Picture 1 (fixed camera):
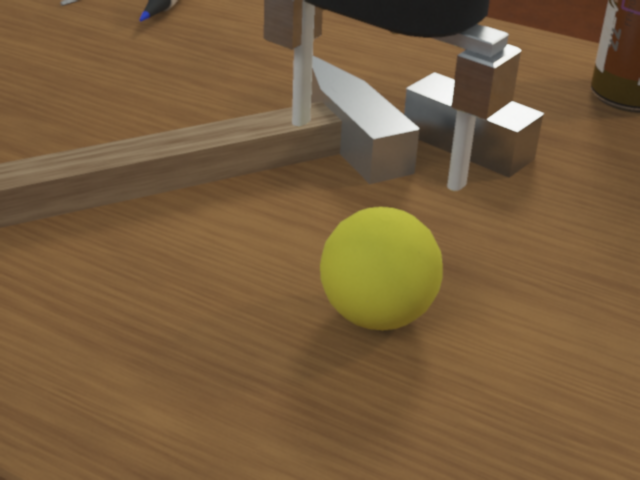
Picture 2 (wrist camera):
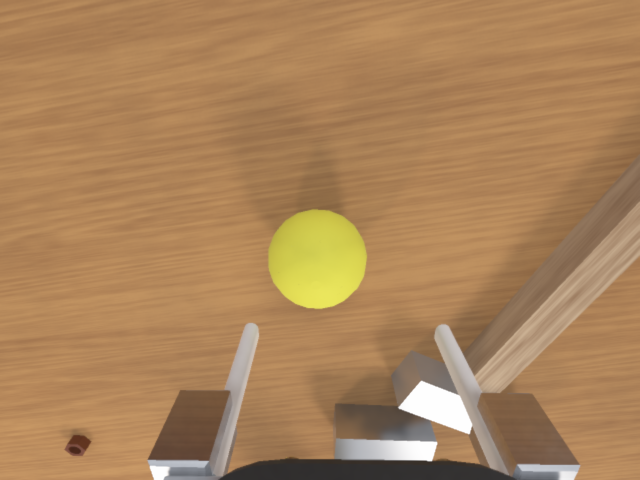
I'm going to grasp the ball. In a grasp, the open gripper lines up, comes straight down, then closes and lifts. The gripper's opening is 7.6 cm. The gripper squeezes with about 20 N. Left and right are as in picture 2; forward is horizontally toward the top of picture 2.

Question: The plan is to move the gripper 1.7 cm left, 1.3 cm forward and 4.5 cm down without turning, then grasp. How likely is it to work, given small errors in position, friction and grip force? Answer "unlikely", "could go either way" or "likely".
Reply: likely

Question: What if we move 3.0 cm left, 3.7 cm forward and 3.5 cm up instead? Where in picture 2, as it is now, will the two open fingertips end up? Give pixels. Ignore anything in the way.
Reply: [126, 310] and [384, 312]

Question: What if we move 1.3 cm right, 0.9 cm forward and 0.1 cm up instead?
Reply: [287, 314] and [468, 315]

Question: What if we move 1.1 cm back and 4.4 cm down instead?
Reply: [274, 293] and [408, 293]

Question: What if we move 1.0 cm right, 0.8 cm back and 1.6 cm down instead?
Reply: [286, 320] and [443, 321]
